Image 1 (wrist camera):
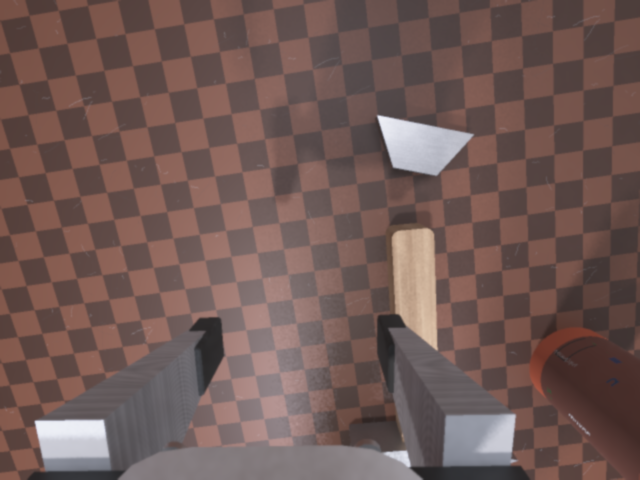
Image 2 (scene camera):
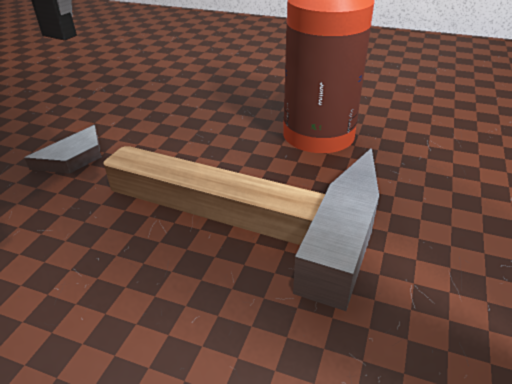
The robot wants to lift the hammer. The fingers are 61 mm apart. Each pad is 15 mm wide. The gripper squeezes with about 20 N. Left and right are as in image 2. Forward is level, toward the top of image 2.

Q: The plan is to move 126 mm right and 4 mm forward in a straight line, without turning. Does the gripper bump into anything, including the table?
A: No
